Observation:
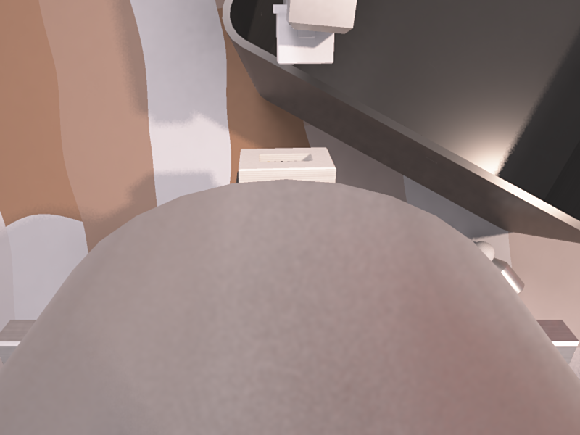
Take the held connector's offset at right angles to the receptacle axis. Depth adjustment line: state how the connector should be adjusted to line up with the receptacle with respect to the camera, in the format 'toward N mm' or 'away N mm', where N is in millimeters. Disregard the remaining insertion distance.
toward 6.0 mm
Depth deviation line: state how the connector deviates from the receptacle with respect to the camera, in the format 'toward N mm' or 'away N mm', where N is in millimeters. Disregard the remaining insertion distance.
away 6.0 mm
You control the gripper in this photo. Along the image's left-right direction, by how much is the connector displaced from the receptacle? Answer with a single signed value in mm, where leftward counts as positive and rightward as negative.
-5.2 mm
